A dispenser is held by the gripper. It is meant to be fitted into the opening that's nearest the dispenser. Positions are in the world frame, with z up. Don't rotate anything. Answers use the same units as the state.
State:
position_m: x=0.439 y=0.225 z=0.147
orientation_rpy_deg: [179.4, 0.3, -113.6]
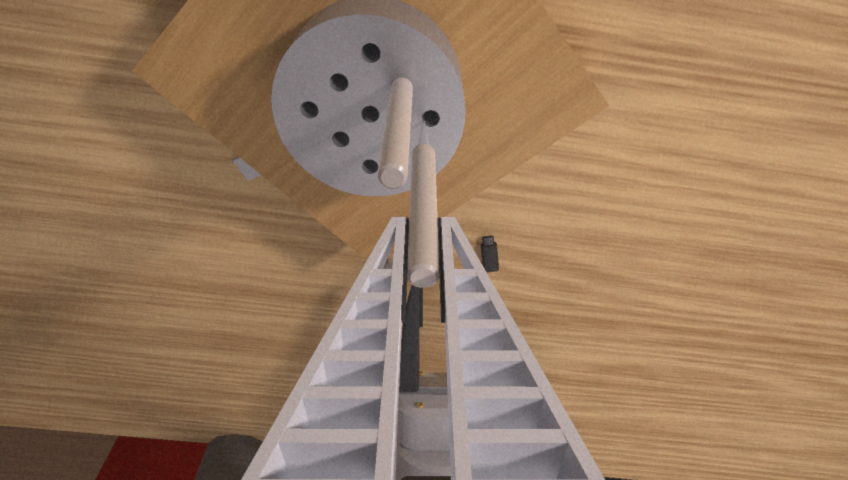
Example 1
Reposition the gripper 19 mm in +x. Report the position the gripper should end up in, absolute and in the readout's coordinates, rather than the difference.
x=0.458 y=0.225 z=0.147
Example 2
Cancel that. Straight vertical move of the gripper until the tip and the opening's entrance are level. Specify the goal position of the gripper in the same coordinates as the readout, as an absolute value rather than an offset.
x=0.439 y=0.225 z=0.147
